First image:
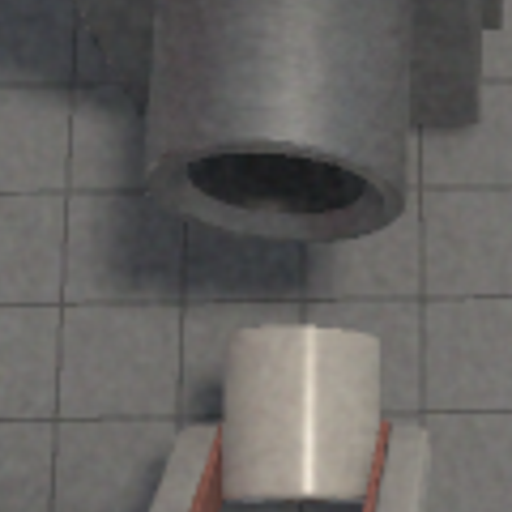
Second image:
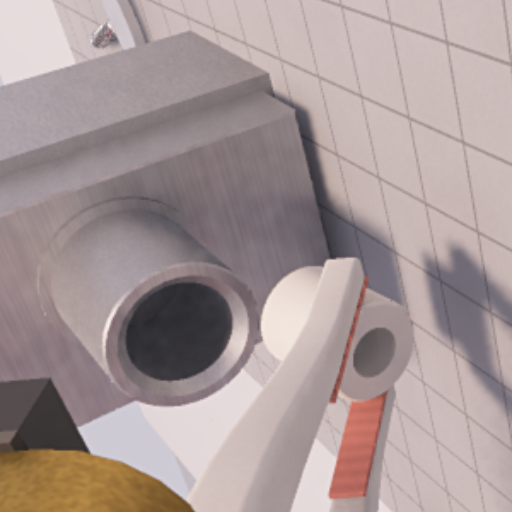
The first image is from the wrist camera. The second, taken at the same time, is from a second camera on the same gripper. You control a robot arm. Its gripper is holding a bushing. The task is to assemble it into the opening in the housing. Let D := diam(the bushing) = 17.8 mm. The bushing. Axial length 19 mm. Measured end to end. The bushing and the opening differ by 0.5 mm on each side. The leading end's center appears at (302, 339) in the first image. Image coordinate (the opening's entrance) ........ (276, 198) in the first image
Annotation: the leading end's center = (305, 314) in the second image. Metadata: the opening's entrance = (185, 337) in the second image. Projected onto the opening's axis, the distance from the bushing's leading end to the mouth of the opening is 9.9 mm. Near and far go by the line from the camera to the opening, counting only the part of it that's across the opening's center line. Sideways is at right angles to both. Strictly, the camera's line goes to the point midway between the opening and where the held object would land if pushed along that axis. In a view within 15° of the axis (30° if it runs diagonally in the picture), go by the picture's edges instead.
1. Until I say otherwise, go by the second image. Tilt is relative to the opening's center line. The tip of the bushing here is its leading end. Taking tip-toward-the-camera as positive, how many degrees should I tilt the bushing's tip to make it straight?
-3 degrees

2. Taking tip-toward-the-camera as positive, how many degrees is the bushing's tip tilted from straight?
3 degrees

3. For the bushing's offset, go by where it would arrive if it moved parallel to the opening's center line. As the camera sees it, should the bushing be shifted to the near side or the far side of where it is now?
the near side

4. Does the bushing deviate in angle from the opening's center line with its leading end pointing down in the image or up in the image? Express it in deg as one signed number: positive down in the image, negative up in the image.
8
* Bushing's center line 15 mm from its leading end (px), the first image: (301, 467)
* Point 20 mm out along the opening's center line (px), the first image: (267, 380)
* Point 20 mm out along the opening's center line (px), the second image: (235, 388)
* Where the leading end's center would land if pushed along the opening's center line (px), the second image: (279, 292)
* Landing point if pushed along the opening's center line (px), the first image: (306, 258)

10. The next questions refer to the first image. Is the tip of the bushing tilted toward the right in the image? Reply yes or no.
no

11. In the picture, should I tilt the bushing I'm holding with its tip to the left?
No

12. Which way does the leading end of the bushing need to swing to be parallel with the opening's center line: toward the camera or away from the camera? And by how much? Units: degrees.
Away, 8°

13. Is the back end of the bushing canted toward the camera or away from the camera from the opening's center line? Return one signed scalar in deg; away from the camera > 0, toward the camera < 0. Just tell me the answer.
8
